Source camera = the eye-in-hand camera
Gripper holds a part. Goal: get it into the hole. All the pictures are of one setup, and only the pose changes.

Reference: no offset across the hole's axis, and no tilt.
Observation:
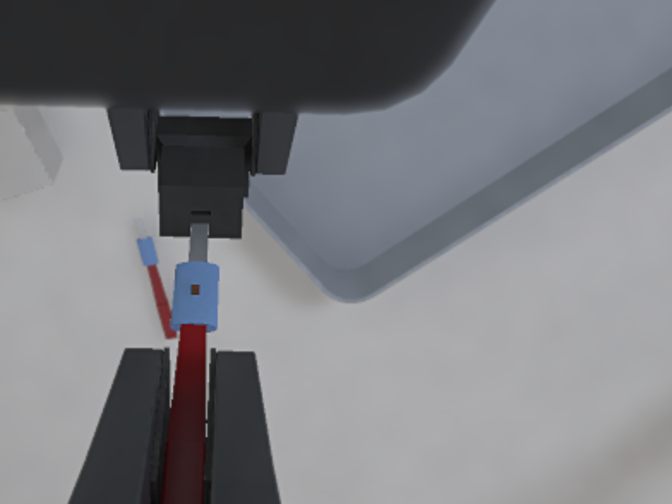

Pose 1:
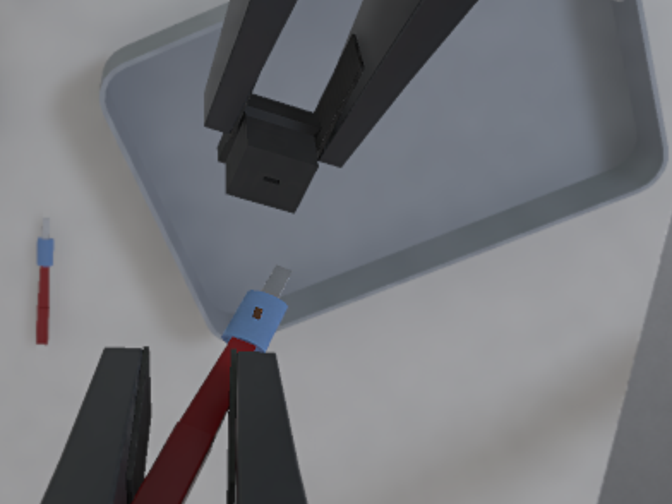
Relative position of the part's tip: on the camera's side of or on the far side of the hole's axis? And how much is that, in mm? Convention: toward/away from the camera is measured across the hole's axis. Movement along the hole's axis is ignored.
Far side, 3.0 mm
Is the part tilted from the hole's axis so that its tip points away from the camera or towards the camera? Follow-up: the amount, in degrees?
Away, 10.4°
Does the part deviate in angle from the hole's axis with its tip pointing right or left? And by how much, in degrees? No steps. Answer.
Right, 18.5°
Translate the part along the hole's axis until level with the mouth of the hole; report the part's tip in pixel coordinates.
(276, 190)
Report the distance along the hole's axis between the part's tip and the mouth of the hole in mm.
28.4 mm

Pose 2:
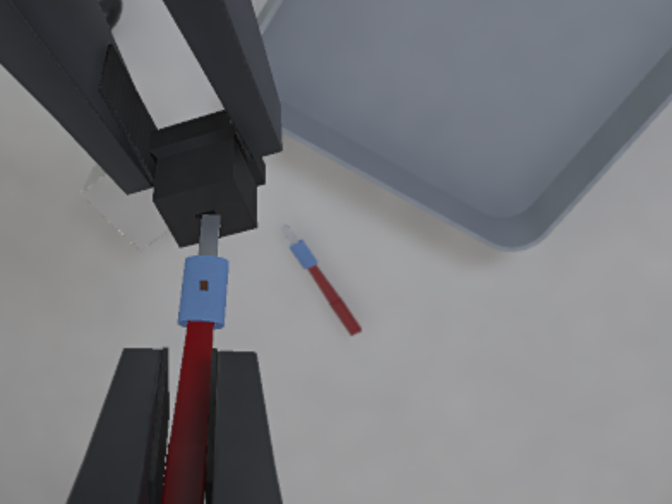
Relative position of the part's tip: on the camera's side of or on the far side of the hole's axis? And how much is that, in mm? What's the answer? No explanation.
Camera's side, 0.4 mm
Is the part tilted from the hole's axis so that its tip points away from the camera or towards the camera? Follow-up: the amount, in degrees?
Towards, 3.6°
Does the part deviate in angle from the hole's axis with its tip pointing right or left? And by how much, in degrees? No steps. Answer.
Right, 2.1°
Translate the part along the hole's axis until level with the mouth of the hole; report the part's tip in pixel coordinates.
(211, 213)
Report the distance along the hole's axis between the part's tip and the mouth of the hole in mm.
0.8 mm

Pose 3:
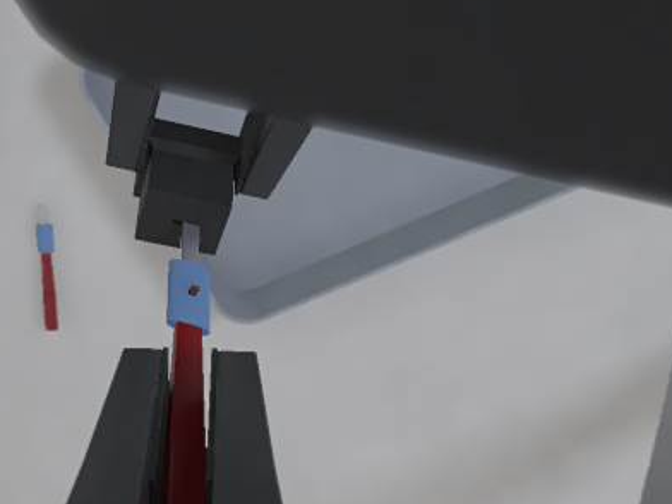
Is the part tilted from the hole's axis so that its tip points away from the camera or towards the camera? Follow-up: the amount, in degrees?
Towards, 0.2°
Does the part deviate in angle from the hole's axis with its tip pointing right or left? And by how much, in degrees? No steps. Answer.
Left, 1.7°
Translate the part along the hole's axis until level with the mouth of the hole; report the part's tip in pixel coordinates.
(190, 223)
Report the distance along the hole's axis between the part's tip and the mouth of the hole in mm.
0.4 mm

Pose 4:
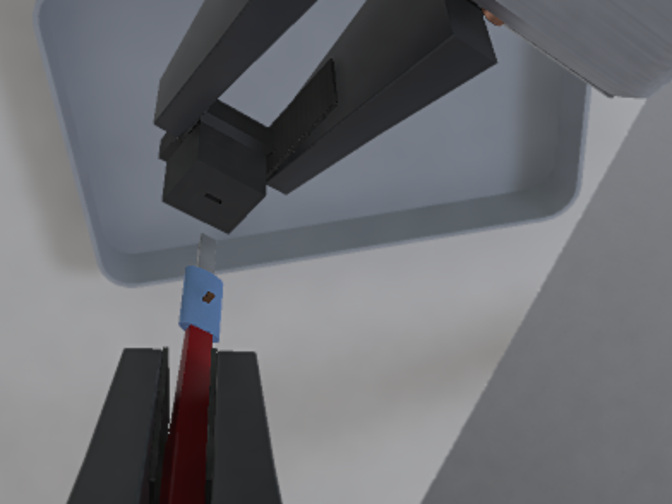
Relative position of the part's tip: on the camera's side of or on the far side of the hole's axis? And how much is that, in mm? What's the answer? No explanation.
Far side, 1.3 mm
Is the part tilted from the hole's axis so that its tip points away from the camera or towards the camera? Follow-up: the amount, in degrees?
Away, 5.5°
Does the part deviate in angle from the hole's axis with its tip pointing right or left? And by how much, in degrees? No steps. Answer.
Right, 1.2°
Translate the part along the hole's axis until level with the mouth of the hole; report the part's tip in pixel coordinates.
(210, 202)
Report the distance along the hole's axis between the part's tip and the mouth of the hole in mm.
10.7 mm

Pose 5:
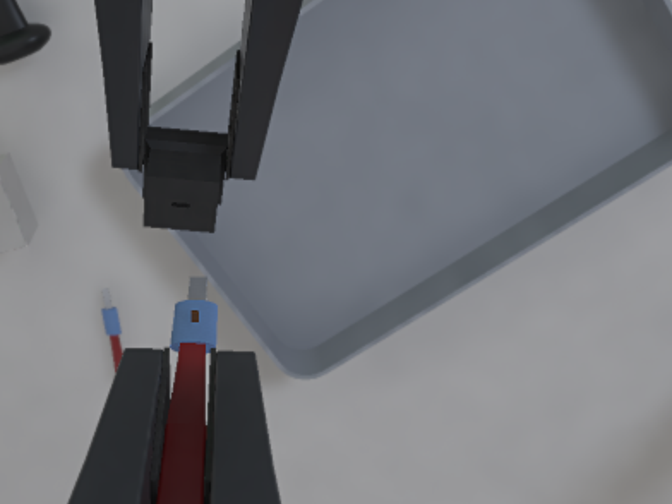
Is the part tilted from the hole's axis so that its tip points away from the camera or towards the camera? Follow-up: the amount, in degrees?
Away, 9.7°
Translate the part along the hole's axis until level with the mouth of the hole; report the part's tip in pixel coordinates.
(203, 207)
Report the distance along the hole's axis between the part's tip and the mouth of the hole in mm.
28.1 mm

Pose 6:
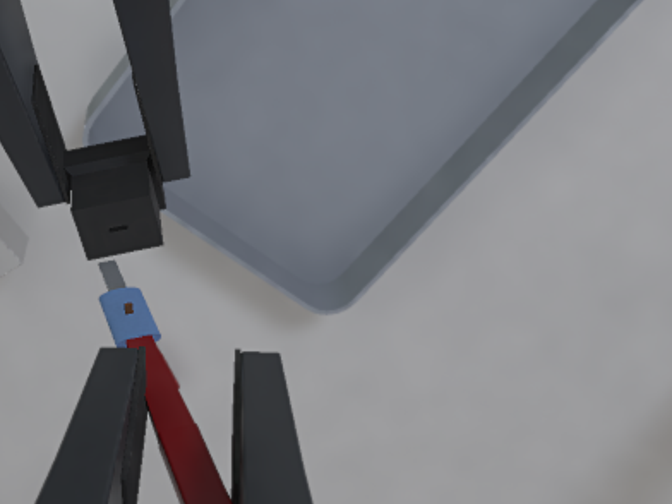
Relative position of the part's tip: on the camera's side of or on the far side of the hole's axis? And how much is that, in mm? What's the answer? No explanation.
Camera's side, 0.3 mm
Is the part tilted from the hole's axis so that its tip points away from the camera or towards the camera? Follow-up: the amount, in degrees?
Away, 7.4°
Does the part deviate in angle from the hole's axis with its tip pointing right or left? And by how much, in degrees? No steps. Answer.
Left, 11.4°
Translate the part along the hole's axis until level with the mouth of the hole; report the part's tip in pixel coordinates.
(105, 228)
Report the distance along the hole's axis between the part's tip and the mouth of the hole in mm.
11.8 mm

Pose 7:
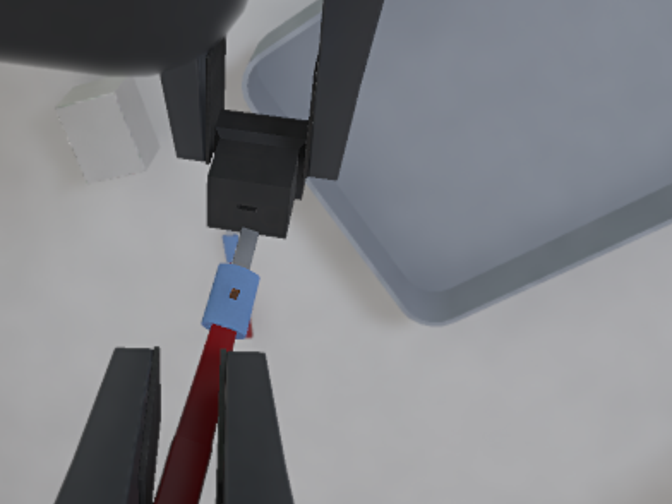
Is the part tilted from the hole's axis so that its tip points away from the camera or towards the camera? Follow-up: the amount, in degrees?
Away, 0.7°
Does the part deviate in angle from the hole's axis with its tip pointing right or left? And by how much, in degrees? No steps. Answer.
Right, 0.5°
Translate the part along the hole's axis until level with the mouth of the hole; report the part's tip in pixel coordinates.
(256, 209)
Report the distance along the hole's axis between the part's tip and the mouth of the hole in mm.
6.8 mm
